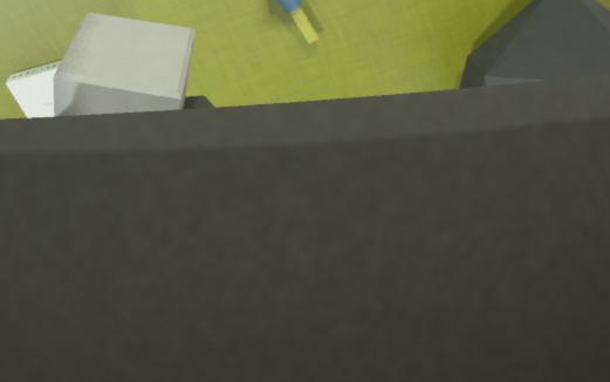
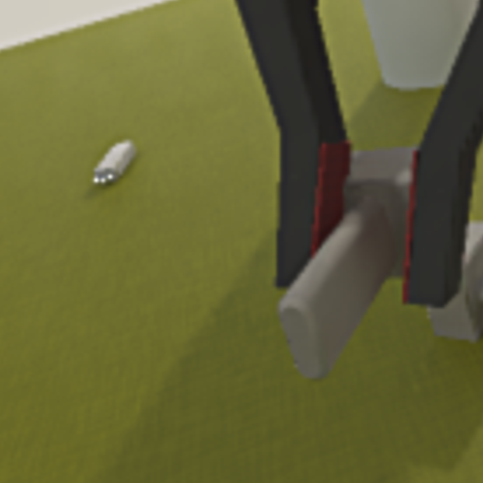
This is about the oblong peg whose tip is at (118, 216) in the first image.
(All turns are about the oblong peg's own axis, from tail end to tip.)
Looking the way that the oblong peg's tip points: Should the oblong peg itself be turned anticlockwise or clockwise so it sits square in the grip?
Anticlockwise
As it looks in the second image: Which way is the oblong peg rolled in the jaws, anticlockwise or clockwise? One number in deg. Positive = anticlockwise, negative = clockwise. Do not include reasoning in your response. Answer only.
13
